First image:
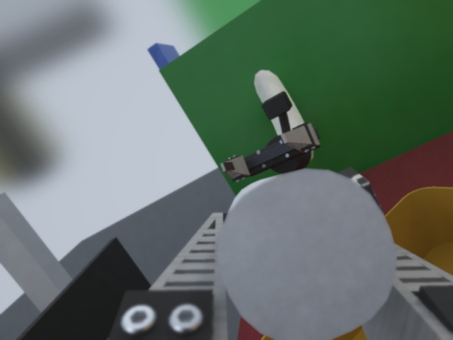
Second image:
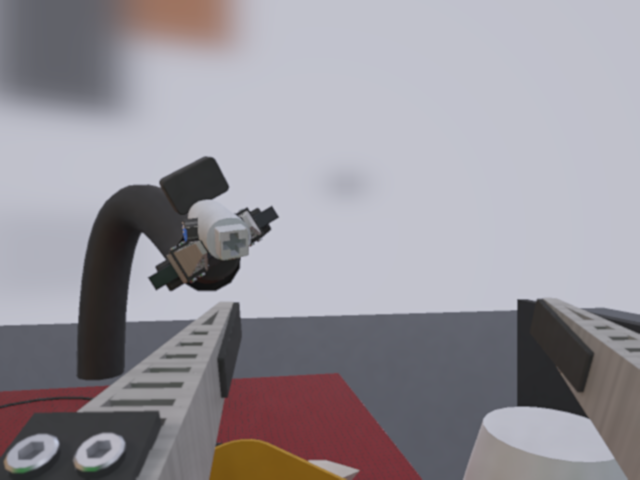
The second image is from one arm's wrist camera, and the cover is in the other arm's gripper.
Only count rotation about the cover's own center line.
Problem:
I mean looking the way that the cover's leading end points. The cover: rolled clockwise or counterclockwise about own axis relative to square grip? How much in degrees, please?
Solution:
23 deg counterclockwise
